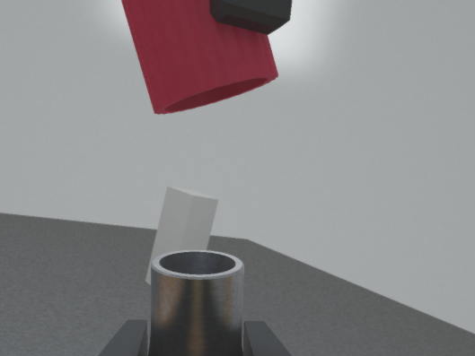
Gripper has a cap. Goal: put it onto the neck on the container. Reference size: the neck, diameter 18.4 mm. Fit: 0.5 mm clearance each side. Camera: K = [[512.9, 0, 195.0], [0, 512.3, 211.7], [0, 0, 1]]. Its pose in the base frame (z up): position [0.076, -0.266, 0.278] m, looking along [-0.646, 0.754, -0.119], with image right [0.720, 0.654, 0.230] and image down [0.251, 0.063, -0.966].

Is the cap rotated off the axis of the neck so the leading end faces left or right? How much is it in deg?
Right, 17 degrees
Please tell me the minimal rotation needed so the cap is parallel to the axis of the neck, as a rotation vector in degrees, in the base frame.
[-7, 17, 3]
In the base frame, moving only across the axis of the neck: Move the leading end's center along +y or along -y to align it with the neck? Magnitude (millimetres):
-y, 0.8 mm
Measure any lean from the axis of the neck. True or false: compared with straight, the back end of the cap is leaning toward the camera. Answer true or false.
false
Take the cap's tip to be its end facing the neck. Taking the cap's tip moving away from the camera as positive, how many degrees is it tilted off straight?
-6°
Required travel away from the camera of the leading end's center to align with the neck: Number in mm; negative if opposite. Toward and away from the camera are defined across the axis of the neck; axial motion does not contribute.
1.3
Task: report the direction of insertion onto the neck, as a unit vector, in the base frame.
[0.10, 0.20, -0.97]
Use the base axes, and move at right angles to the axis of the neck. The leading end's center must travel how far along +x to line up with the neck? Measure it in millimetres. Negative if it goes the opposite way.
-2.9
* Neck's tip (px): x=197, y=262
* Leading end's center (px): x=215, y=95
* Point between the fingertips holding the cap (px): x=207, y=52
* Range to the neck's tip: 10.2 cm
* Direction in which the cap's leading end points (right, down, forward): [0.28, 0.96, 0.09]
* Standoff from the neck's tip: 32.2 mm
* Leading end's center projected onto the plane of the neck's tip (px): x=211, y=264
